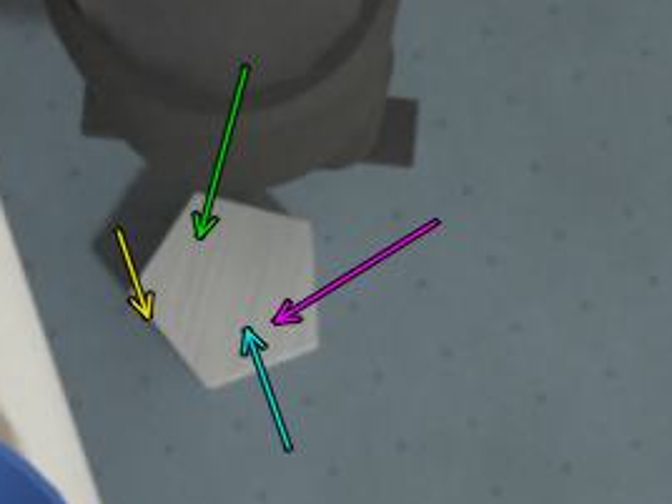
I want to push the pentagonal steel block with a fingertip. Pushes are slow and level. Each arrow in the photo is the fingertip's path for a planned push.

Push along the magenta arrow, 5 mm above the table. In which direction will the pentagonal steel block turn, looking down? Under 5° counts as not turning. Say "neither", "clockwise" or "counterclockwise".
clockwise

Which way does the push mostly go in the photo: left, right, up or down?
left

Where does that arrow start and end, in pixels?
From (436, 221) to (276, 321)
